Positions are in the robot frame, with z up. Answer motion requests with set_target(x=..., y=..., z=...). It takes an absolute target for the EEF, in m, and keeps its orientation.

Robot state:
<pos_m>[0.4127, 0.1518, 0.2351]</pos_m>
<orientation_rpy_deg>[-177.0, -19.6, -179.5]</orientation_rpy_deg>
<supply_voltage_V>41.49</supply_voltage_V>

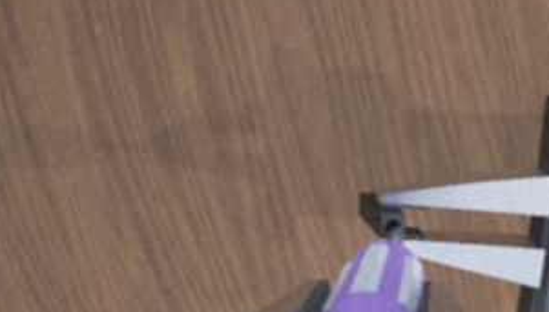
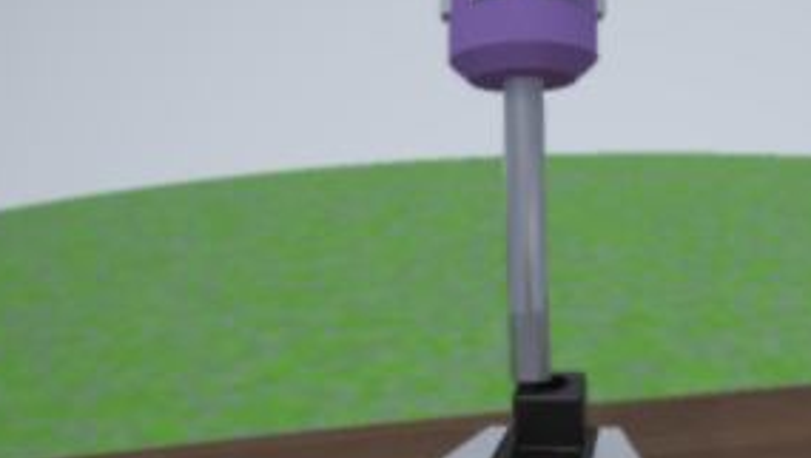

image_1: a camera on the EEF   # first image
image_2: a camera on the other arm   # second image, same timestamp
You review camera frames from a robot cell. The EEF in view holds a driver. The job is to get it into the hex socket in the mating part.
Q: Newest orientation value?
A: [-177.0, -19.6, -179.5]
